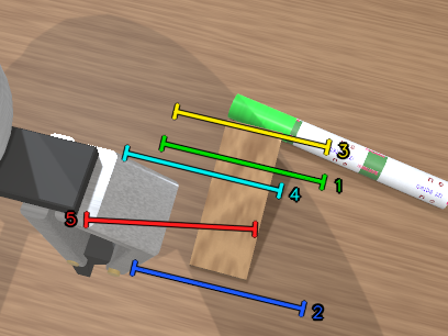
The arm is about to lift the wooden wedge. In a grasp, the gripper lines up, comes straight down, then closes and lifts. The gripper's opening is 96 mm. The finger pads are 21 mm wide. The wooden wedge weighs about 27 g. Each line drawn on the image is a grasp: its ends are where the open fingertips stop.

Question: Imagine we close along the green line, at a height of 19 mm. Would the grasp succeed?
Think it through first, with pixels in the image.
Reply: Open fingertips: (162, 143) and (323, 182)
Way in: clear.
The fingers overlap it by 8 mm from their tips.
Width at the pads: 33 mm
Once gripped, the pads press on it head-on.
Weight: about 27 g
Center of mass: (240, 184), 11 mm horizontally from the middle of where it's gripped
The pads can hold that.
Answer: Yes
